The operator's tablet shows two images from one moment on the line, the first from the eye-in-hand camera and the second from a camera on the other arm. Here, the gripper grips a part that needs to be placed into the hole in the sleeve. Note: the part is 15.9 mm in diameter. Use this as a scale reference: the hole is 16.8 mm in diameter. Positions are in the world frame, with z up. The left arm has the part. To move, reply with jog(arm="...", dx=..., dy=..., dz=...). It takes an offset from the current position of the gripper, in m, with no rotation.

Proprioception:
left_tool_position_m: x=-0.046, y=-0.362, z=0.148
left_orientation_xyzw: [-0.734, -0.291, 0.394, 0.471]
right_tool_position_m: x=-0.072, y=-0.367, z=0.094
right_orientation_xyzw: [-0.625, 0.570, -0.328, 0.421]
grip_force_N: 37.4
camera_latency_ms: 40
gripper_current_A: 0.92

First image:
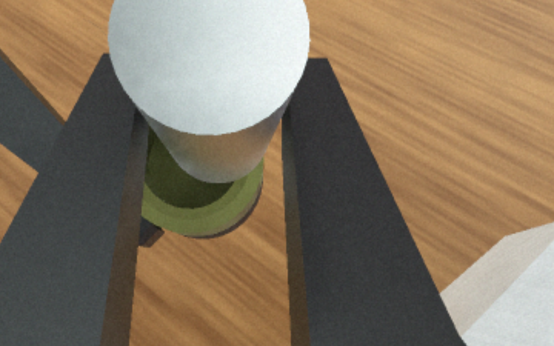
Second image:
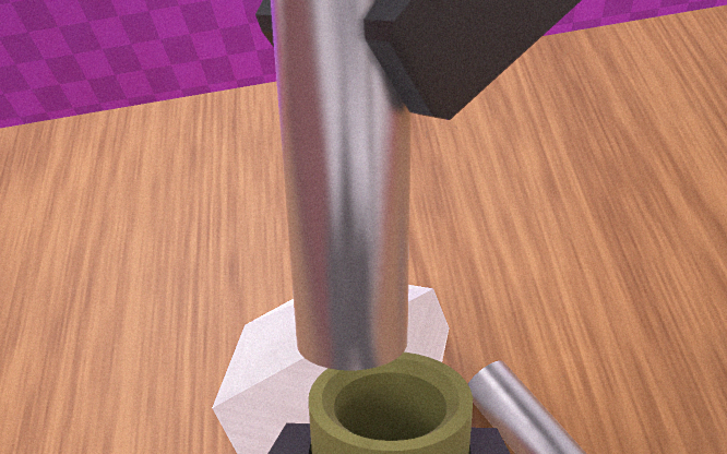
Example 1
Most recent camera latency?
40 ms
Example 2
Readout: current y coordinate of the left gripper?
-0.362
